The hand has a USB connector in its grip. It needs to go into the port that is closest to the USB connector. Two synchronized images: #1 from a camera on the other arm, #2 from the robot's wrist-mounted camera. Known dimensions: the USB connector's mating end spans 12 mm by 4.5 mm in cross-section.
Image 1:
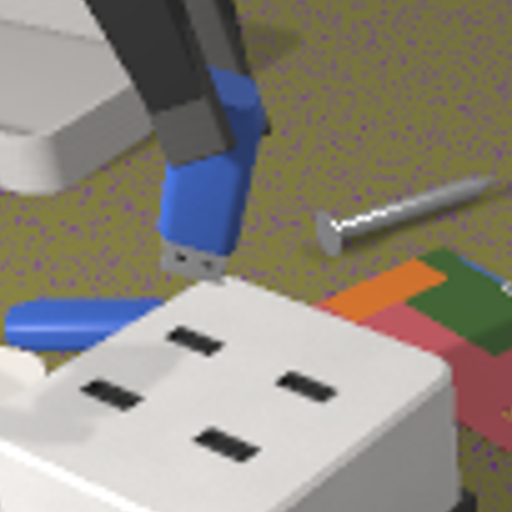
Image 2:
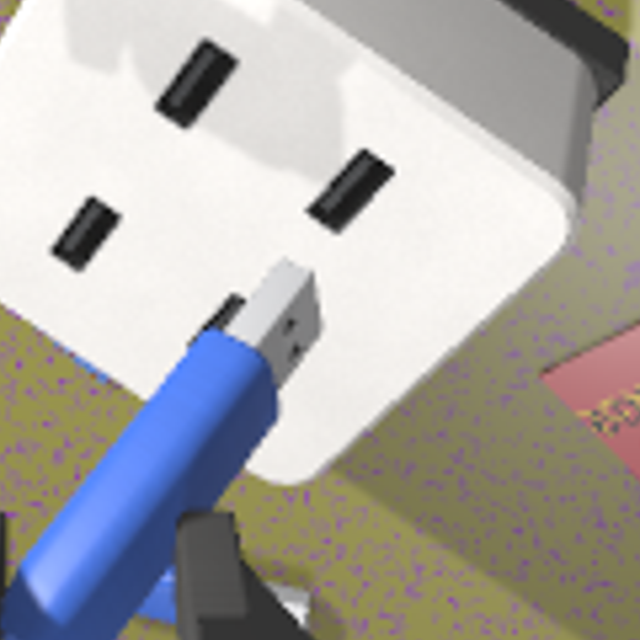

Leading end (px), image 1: (193, 269)
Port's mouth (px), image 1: (194, 341)
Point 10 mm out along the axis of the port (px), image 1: (186, 298)
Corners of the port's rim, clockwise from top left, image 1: (163, 337), (180, 326), (226, 344), (209, 356)
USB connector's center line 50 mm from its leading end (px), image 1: (223, 90)
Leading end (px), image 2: (303, 294)
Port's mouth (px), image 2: (350, 192)
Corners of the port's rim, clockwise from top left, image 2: (362, 147), (397, 171), (338, 235), (305, 212)
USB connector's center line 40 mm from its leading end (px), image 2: (92, 570)
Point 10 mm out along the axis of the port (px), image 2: (333, 237)
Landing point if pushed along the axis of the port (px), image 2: (334, 210)
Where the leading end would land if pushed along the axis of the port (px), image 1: (207, 346)
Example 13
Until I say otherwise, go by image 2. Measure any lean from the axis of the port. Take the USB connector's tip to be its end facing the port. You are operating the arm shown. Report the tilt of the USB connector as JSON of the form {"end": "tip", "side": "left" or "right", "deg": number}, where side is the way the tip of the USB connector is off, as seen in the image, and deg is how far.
{"end": "tip", "side": "right", "deg": 15.1}
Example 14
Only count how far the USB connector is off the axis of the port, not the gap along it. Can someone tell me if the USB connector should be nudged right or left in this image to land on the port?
It should be nudged right.
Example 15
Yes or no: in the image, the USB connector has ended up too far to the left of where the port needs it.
Yes
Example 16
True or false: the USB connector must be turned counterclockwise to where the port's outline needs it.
False
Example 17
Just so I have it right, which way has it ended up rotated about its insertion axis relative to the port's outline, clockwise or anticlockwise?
Anticlockwise
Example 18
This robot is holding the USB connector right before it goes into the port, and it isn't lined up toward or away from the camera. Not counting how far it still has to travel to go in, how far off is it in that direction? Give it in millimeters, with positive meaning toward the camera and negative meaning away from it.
-3.4 mm
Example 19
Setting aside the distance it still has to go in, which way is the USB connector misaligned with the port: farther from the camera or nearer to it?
Farther
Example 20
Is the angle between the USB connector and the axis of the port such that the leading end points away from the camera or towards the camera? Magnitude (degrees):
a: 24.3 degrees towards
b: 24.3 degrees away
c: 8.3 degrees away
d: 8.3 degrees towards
a
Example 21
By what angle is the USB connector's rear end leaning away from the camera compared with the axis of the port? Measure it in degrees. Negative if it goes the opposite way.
24.3
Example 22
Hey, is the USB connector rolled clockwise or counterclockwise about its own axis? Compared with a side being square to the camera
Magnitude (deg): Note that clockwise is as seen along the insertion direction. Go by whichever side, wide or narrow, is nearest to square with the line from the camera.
Counterclockwise, 25.1 degrees
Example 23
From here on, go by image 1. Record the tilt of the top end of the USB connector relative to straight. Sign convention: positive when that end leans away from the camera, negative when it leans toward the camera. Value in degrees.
-25.9°
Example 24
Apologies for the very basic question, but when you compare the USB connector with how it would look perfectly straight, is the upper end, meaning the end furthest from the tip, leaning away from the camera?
No
